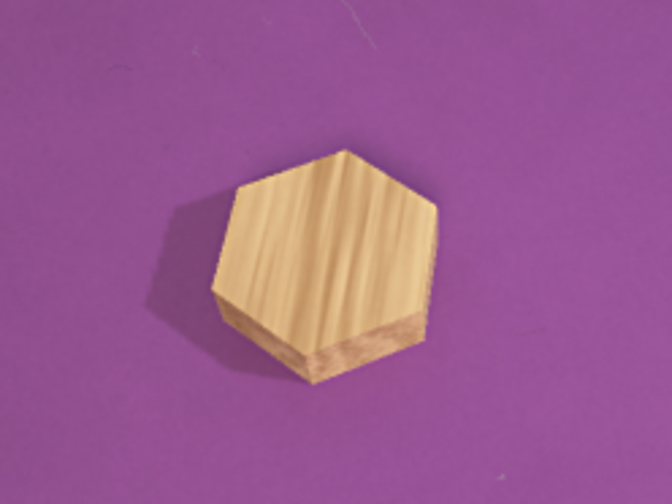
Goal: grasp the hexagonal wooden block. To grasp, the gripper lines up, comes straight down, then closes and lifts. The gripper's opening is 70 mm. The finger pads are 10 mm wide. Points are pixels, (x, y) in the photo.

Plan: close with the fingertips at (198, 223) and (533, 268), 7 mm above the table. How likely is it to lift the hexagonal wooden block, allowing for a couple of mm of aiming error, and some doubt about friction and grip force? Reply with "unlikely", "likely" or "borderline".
likely
